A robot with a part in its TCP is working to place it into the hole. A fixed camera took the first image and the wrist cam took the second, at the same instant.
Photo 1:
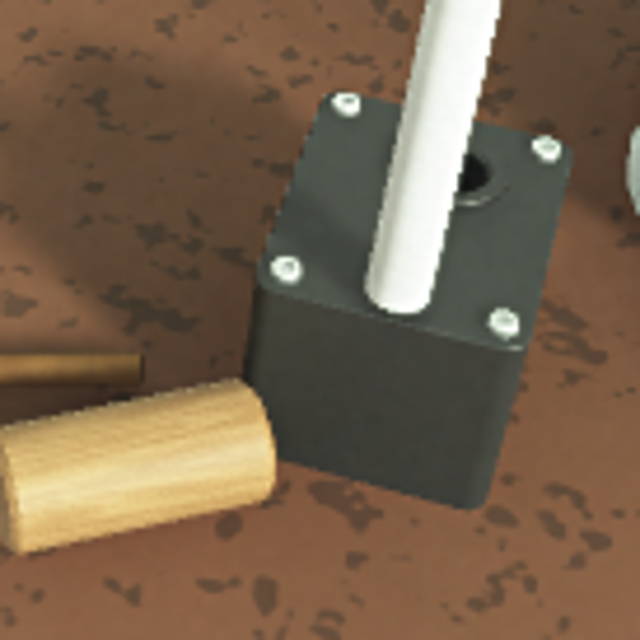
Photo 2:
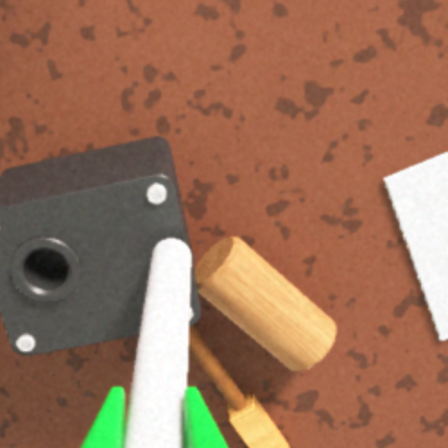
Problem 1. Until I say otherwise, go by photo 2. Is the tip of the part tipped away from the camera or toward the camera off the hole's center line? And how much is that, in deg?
toward, 1 deg
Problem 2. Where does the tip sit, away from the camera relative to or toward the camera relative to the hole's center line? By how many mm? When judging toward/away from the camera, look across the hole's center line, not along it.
toward, 10.8 mm
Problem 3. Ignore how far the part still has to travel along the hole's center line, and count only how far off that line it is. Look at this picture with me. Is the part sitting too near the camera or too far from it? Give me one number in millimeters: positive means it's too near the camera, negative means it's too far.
+10.8 mm
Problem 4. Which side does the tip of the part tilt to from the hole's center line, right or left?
right
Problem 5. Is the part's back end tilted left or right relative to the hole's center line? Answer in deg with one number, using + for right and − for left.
-4
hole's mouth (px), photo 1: [451, 166]
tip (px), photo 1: [396, 290]
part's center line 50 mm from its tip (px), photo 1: [447, 72]
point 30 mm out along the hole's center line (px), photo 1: [477, 47]
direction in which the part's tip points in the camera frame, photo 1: [-0.03, 0.77, 0.64]
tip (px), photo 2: [171, 256]
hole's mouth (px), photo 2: [45, 271]
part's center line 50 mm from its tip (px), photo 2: [163, 339]
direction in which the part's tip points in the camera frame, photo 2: [0.09, -0.39, 0.92]
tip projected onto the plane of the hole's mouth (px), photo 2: [171, 256]
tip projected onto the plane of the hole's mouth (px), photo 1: [396, 292]
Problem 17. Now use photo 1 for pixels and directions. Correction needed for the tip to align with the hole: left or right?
right
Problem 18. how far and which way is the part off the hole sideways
5.2 mm left
